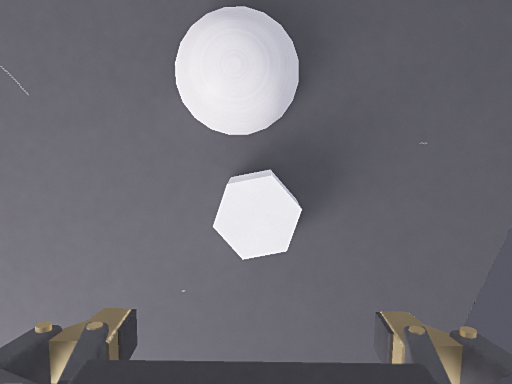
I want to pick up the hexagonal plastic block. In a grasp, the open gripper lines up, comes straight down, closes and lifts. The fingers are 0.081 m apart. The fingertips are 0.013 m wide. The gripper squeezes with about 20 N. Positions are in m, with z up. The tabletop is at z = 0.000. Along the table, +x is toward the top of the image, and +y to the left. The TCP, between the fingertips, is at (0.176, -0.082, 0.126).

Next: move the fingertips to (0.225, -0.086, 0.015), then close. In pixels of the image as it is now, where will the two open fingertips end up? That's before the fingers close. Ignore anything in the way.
(192, 161) and (332, 162)

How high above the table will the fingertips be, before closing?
0.015 m

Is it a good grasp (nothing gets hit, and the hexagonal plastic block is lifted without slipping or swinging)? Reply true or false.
false

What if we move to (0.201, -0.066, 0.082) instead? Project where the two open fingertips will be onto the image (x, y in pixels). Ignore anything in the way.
(126, 227) and (313, 230)

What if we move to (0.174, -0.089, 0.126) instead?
(157, 332) and (394, 335)
